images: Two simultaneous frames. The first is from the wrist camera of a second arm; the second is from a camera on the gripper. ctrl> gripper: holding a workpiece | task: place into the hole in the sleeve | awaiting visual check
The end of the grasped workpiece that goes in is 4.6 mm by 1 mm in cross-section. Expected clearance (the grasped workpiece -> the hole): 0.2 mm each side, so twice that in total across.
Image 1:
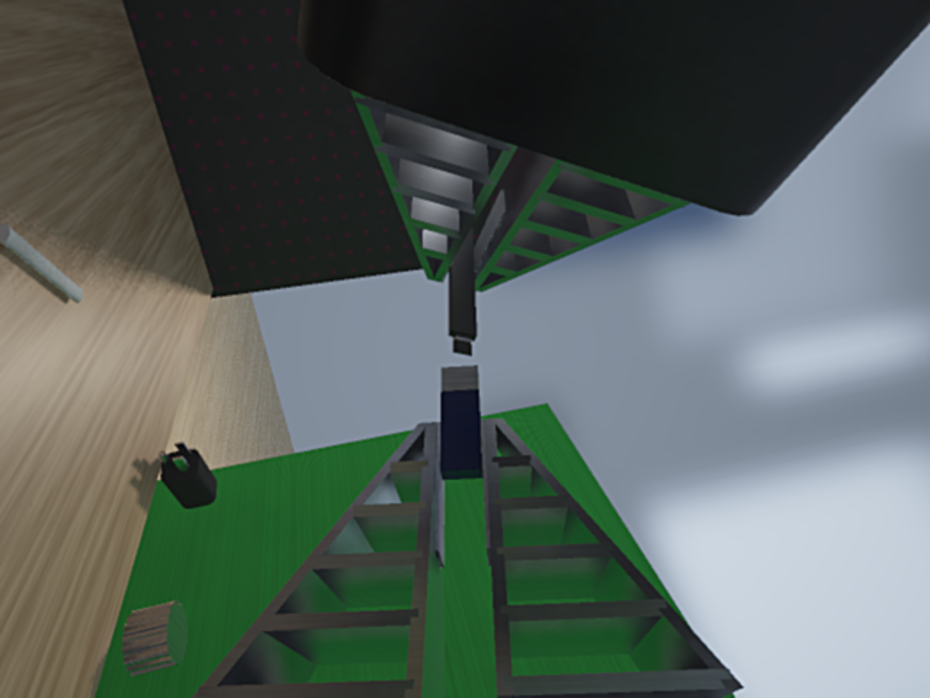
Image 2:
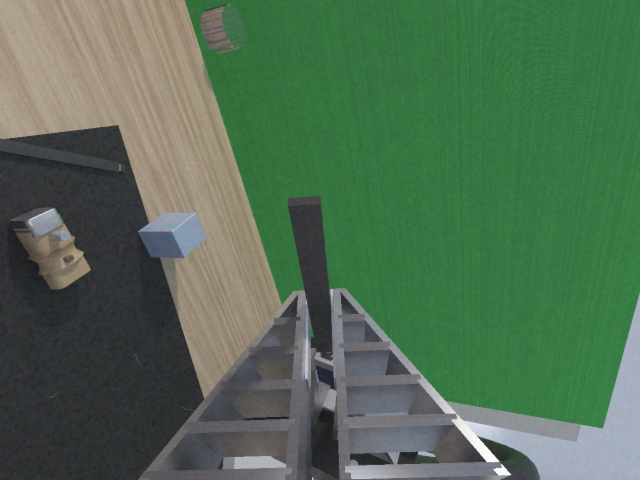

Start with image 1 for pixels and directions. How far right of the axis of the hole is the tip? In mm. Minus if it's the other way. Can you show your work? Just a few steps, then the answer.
Tip at [463, 353], hole at [460, 372]
Gap along the axis ≈ 4.5 mm
Pushed straight in, it lands at [463, 369]
Its miss has a component of 3.4 px right
Scale that way ≈ 4.64 px/mm
Offset = 3.4 / 4.64 = 0.7 mm
Final answer: 0.7

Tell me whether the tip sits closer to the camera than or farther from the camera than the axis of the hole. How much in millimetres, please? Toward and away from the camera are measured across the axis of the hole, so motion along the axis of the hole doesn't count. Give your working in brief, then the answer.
Image 1: tip at [463, 353], hole at [460, 372]
Image 2: tip at [326, 354], hole at [326, 356]
Let g be the gap along the axis, d the offset away from image 1's camera, and s the offset to the right in image 1
s ≈ 0.7 mm
In image 1 it looks 4.1 mm out along the axis: 0.8 g - 0.6 d = 4.1
In image 2 it looks 0.6 mm out along the axis: 0.37 g + 0.83 d - 0.42 s = 0.6
Solving: g = 4.4 mm, d = -0.9 mm
Final answer: 0.9 mm closer

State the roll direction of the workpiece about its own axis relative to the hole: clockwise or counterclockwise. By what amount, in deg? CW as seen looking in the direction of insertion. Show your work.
Across its tip, its midline runs from [453, 351] to [472, 355]
Matched to the hole, that would run from [453, 353] to [473, 352]
So it's rolled about 23° counterclockwise
Final answer: 23° counterclockwise
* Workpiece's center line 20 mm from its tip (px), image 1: [461, 289]
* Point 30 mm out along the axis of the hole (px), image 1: [458, 276]
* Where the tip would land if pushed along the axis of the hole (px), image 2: [327, 359]

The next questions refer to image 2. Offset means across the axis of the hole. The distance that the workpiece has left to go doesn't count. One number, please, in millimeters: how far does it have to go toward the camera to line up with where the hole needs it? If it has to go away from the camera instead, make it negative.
-1.1 mm

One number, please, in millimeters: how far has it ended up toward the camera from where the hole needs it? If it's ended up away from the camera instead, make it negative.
+1.1 mm
